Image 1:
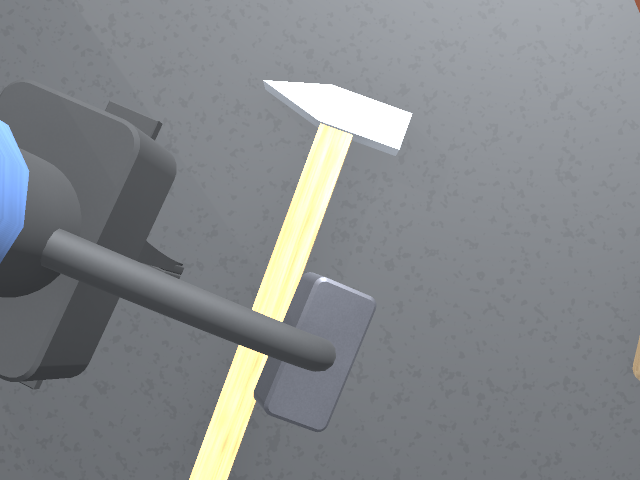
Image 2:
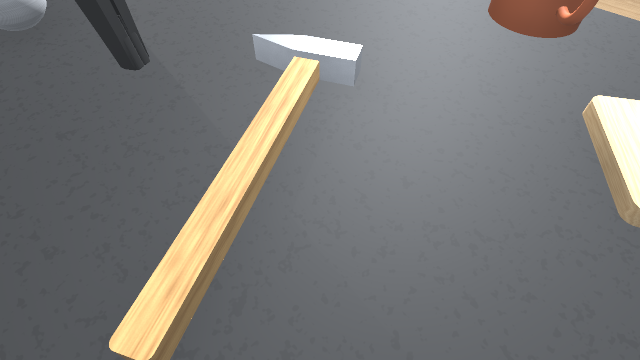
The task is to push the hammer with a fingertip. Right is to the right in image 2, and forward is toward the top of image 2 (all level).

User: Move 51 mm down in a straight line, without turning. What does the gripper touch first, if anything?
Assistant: Nothing
